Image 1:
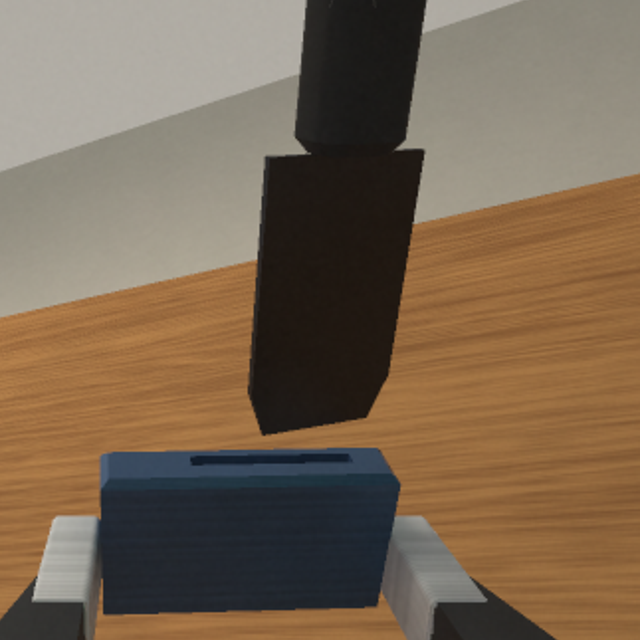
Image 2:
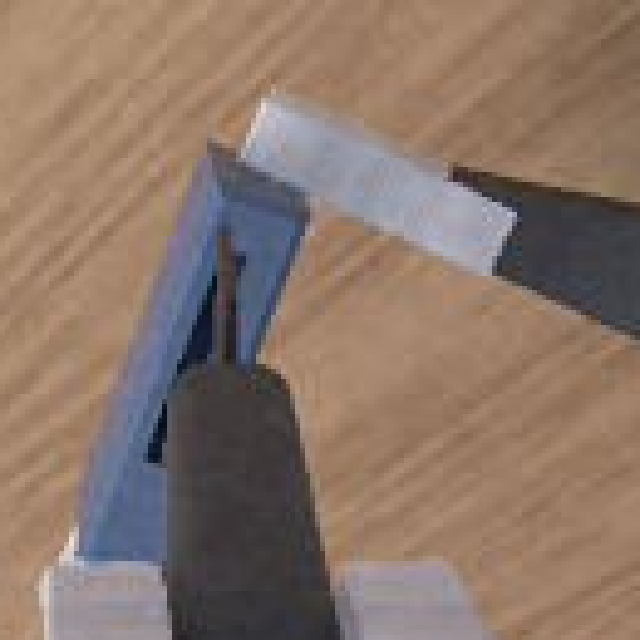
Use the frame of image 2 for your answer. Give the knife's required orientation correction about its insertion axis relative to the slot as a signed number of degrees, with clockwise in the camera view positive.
19°

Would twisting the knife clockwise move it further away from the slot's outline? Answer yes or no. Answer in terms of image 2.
No

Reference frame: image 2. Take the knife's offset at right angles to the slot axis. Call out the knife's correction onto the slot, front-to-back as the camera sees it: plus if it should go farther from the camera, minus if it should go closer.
+6.2 mm

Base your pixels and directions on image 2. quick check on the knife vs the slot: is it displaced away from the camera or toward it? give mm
toward the camera, 6.2 mm

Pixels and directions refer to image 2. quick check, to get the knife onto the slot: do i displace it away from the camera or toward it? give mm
away from the camera, 6.2 mm

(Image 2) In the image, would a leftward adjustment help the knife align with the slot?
Yes
